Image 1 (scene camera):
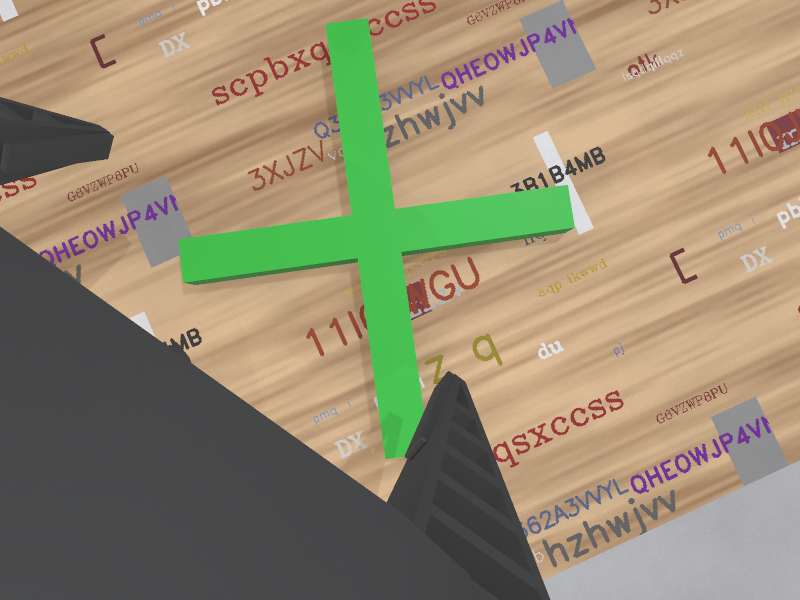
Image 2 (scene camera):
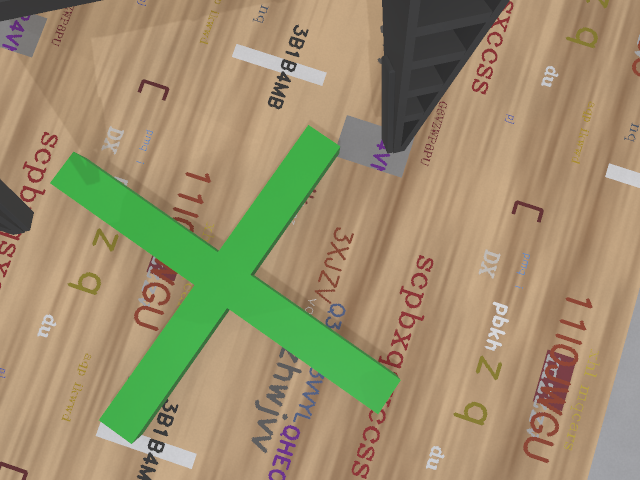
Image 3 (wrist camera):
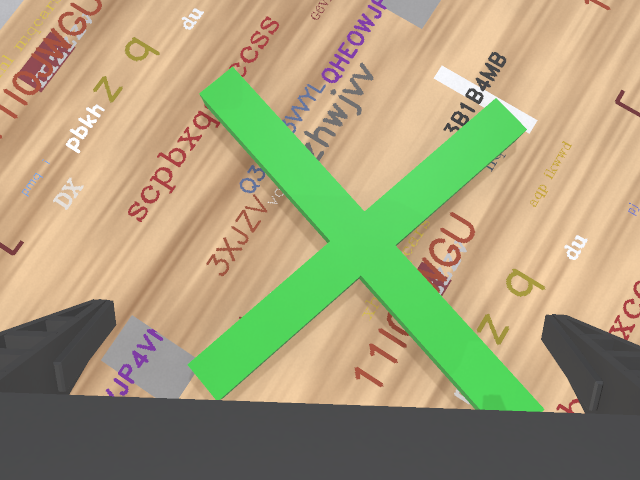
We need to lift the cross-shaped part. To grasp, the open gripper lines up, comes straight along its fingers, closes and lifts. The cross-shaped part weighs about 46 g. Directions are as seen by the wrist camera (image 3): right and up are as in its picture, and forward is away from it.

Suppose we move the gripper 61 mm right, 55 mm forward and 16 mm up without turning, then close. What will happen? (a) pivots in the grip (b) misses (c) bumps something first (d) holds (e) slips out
c

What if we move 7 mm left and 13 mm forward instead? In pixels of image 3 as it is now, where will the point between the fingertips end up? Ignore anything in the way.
(302, 312)

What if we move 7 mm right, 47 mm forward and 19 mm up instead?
(345, 245)
